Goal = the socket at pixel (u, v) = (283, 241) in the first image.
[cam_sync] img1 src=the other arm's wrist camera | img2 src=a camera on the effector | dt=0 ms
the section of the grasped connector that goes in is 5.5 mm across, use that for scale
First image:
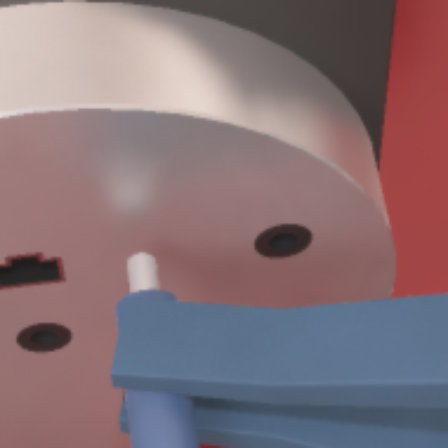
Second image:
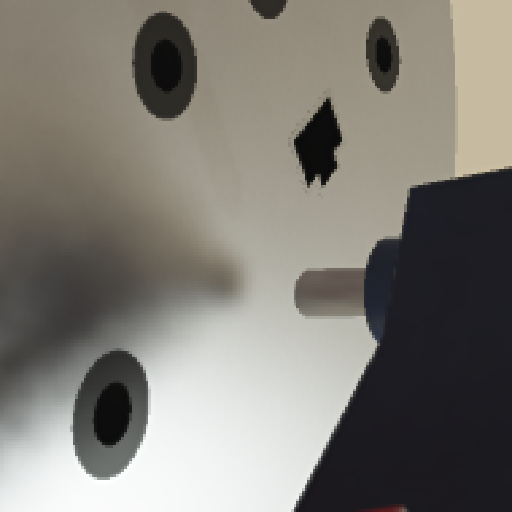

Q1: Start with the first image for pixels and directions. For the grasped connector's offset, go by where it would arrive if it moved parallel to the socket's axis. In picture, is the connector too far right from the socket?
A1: No
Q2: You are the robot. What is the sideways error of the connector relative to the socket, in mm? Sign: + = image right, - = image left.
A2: -27.8 mm
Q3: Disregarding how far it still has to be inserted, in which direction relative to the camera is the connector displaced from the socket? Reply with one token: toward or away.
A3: toward
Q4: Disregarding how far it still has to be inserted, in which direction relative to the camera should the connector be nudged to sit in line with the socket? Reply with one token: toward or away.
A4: away
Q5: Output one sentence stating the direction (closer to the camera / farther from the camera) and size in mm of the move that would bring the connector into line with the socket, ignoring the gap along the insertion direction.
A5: Move it 9.5 mm farther from the camera.
